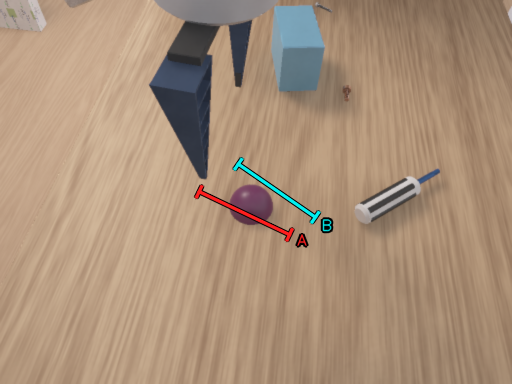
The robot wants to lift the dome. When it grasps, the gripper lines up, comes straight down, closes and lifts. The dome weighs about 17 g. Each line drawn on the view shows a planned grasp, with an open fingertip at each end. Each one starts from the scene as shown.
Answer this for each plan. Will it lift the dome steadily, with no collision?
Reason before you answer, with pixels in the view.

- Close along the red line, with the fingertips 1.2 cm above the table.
Open fingertips: (199, 191) and (289, 234)
Way in: clear.
The fingers overlap it by 0.6 cm from their tips.
They meet a corner or a slope.
That's too steep for friction to hold.
Answer: No.

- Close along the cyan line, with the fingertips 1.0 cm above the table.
Open fingertips: (238, 164) and (315, 217)
Way in: clear.
Between the pads: nothing. They close 0.5 cm to the side of it.
Answer: No.
